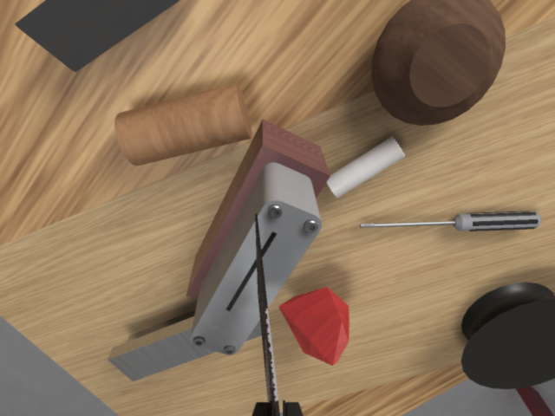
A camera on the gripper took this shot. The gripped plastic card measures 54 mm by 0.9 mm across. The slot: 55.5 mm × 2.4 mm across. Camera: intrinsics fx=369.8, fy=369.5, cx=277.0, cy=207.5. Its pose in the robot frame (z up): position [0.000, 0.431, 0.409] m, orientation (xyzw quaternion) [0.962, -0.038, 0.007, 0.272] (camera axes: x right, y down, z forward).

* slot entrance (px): [249, 274]
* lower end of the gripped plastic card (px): [257, 256]
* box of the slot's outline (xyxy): [225, 232, 276, 311]
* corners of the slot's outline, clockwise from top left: [272, 232], [276, 233], [229, 311], [225, 309]
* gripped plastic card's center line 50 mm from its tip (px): [268, 369]
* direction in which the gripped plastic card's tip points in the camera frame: [-0.12, -0.68, 0.72]
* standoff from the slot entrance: 10.3 mm
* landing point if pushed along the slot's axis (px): [257, 243]
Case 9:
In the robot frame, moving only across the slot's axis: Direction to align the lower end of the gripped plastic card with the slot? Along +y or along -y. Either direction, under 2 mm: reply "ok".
-y
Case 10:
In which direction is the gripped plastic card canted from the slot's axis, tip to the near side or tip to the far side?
near side
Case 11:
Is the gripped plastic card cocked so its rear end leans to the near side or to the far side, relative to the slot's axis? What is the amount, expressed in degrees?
far side, 11°
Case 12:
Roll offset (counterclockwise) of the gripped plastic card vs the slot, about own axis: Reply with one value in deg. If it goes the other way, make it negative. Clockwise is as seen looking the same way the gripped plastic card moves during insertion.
27
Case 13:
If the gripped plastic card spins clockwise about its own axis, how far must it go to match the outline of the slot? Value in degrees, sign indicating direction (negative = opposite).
27
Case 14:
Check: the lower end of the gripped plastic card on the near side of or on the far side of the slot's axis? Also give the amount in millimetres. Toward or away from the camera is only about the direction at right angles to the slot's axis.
near side, 19.5 mm
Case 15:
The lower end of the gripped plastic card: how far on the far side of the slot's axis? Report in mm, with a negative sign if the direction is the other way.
-19.5
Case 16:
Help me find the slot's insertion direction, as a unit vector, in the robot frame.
[0.00, 0.00, -1.00]
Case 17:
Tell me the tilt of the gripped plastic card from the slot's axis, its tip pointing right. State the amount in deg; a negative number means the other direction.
-5
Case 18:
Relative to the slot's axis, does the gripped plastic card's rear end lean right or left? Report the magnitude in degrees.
right, 5°
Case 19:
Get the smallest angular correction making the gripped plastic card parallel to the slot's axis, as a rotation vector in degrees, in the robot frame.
[-12, -4, 0]
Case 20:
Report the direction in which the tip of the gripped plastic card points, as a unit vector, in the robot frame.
[-0.07, 0.21, -0.98]
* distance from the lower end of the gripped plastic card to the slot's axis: 19.8 mm
